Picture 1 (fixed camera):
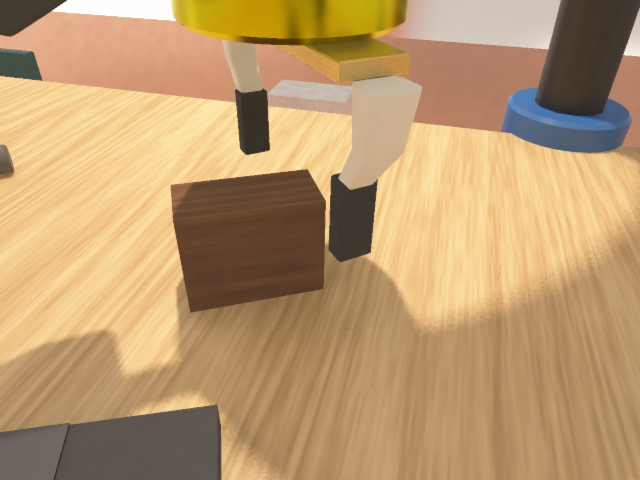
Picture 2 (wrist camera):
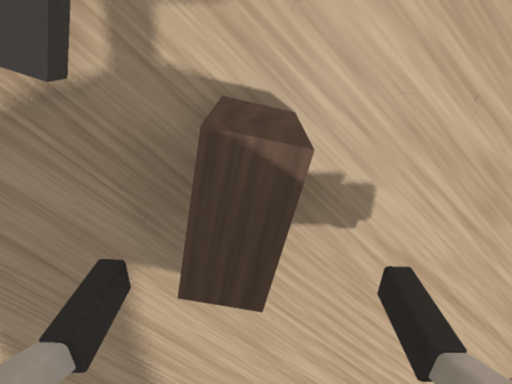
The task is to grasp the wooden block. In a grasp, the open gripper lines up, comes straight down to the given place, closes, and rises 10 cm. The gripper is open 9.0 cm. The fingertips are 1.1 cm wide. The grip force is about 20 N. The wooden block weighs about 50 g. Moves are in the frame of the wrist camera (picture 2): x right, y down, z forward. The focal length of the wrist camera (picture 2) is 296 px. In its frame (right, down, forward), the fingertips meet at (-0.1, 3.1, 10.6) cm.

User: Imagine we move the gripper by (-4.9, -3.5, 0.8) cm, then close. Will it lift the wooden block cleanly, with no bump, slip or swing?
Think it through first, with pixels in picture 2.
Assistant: Open fingertips: (11, 177) and (244, 182)
Their height above the table: 1.6 cm
Way in: a finger hits the wooden block at (272, 210).
Answer: No

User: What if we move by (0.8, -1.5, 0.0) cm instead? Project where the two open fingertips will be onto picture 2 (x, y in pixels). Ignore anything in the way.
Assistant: (149, 231) and (401, 237)

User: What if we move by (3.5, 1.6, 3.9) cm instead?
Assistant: (235, 284) and (418, 289)

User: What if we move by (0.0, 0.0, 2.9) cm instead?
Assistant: (156, 256) and (353, 261)
